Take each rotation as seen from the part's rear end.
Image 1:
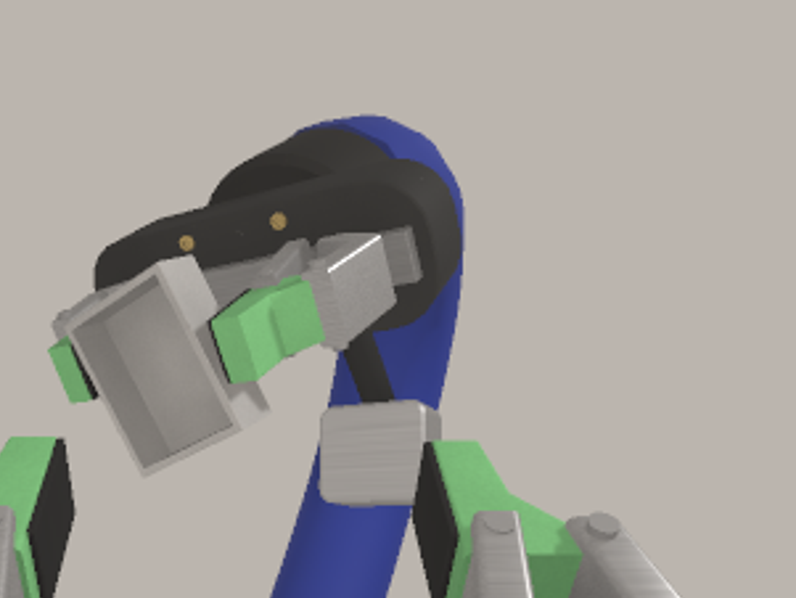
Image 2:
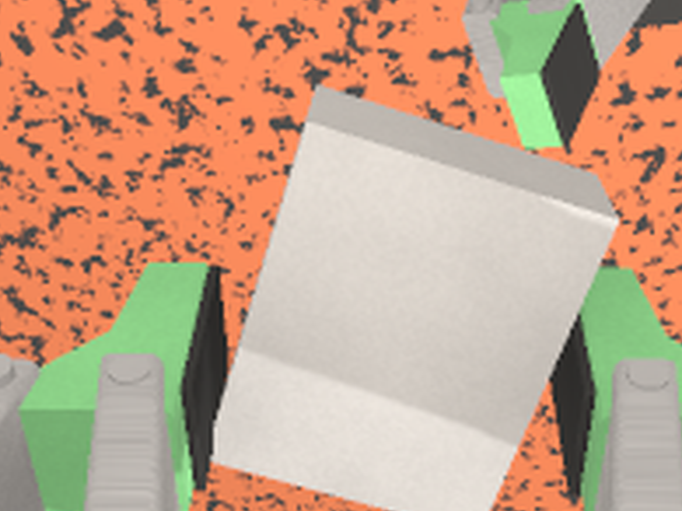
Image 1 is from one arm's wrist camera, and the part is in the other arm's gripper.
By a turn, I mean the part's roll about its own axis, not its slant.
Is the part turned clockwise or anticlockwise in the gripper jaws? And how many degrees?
18° clockwise
